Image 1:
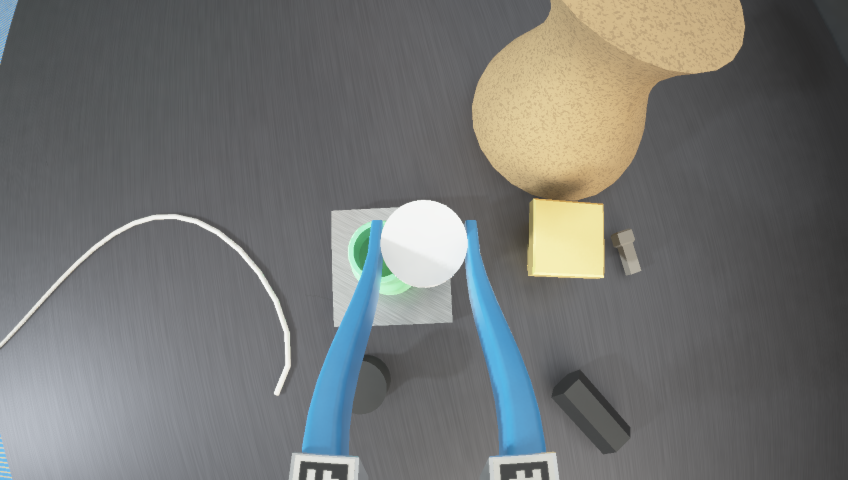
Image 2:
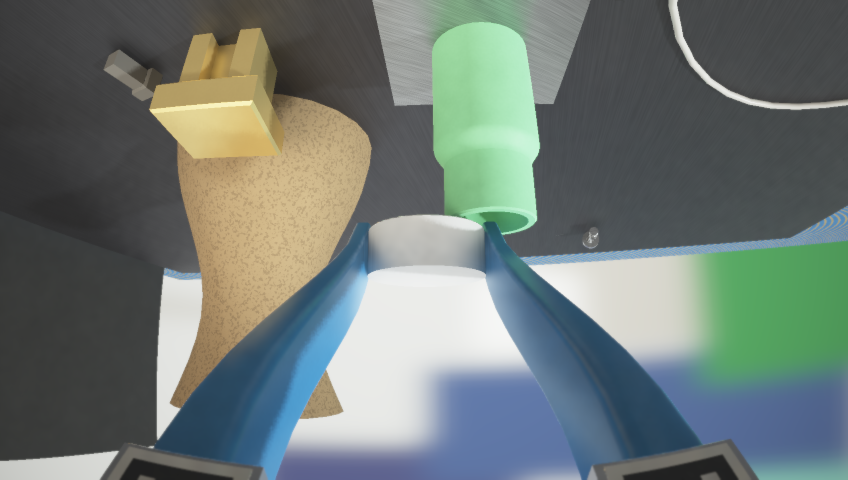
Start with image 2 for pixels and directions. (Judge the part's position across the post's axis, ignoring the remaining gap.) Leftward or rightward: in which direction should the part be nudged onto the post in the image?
Rightward
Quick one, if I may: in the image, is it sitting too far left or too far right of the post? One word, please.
left
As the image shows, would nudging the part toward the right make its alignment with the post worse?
No
